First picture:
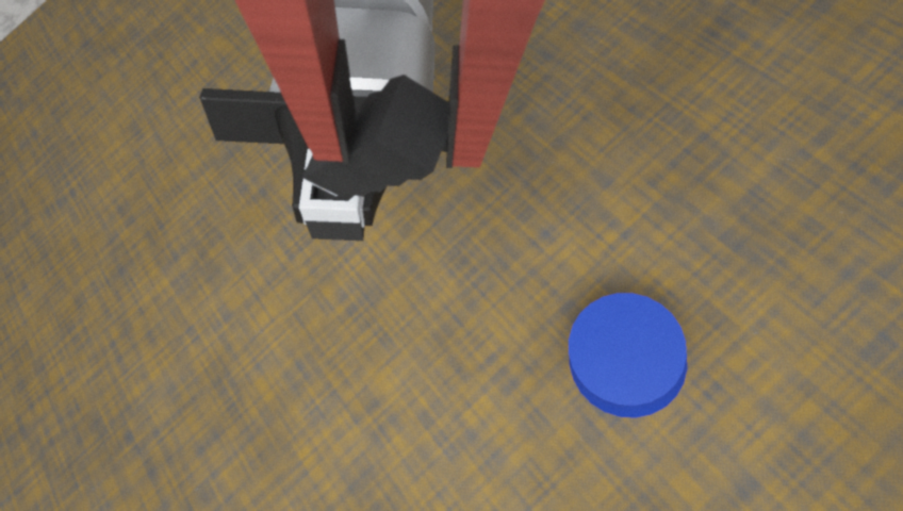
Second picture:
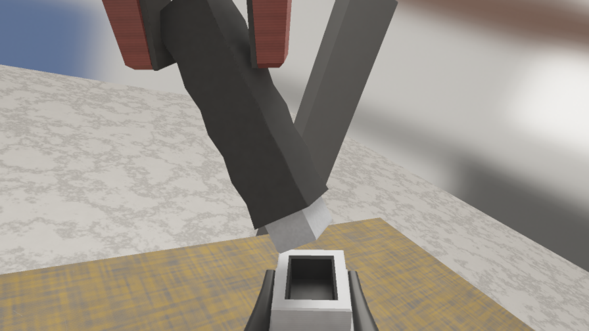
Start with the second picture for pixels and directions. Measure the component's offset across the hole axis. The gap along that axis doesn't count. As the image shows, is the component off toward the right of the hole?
No

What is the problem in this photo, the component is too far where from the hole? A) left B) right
A

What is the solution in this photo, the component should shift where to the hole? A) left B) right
B

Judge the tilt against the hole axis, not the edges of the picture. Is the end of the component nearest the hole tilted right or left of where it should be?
right

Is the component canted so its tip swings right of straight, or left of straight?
Right

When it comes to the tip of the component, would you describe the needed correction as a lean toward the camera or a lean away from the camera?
Away

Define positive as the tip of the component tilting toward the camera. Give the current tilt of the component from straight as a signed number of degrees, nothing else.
22

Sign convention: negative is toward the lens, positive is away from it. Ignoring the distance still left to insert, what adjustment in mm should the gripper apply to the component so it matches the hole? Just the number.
-2.3

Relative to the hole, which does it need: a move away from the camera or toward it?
toward
